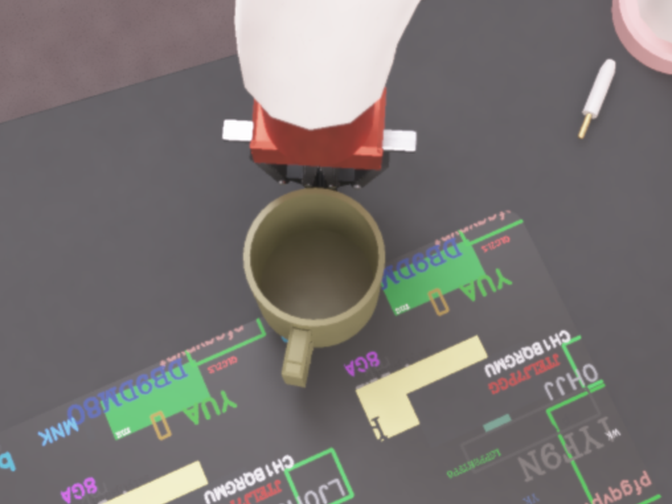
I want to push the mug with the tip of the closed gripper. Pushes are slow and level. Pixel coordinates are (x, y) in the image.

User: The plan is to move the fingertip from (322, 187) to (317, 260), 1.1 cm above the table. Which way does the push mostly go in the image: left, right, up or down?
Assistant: down

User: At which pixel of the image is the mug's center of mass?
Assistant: (314, 283)

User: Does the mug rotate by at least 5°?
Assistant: No
